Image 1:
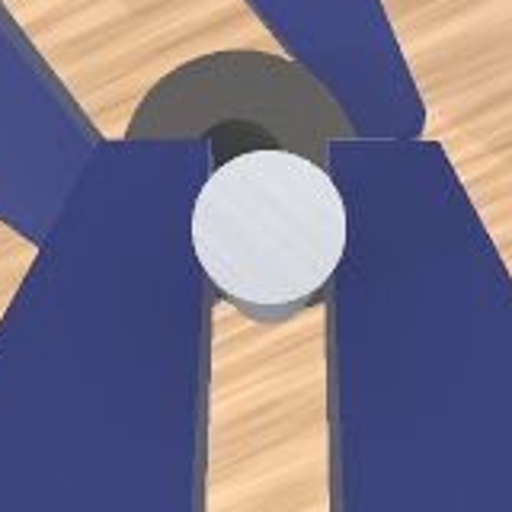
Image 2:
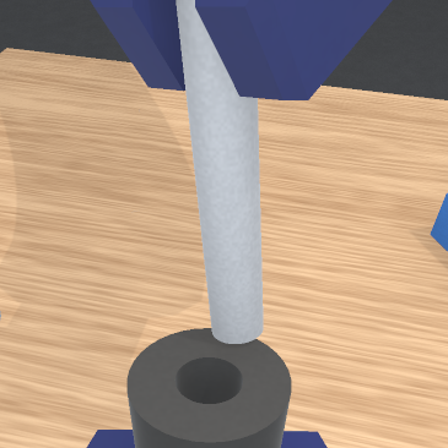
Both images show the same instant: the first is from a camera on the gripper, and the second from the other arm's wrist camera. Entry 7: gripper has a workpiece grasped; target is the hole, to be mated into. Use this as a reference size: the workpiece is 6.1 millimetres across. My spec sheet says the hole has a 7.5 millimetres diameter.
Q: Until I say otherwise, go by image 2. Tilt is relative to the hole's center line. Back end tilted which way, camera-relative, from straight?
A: Away from the camera.
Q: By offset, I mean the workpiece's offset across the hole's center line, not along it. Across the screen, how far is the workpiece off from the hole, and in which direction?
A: 3 mm to the right
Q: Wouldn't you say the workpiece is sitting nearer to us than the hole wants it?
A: No
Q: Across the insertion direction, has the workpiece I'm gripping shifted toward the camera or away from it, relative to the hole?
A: It has shifted away from the camera.
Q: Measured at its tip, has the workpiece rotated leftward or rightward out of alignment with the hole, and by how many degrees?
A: Rightward, 7°
